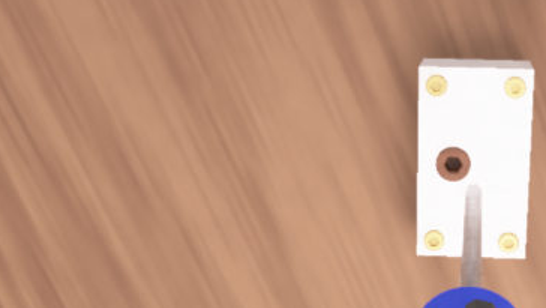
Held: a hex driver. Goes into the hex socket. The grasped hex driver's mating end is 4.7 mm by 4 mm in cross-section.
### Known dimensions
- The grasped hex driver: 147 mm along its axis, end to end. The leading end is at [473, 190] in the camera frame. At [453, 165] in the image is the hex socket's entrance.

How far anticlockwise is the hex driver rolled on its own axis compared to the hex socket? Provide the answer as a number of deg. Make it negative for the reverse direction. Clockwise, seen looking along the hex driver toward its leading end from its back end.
10

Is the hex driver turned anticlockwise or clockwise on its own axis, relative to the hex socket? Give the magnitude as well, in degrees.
10° anticlockwise

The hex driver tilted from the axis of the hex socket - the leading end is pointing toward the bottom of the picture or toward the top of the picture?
Up

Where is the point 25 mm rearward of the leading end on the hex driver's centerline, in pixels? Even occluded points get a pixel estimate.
[472, 222]

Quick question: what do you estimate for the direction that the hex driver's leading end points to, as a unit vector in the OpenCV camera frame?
[0.04, -0.31, 0.95]

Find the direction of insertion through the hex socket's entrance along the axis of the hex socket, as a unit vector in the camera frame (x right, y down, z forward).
[0.03, -0.27, 0.96]

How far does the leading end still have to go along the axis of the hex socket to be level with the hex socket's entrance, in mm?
Unclear when looking along the axis: about 16 to 42 mm. A side view would help.

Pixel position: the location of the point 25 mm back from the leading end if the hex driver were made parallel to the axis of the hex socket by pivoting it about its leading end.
[472, 218]

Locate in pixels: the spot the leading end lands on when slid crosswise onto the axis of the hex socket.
[449, 190]

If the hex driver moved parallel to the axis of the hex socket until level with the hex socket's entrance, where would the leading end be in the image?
[474, 165]
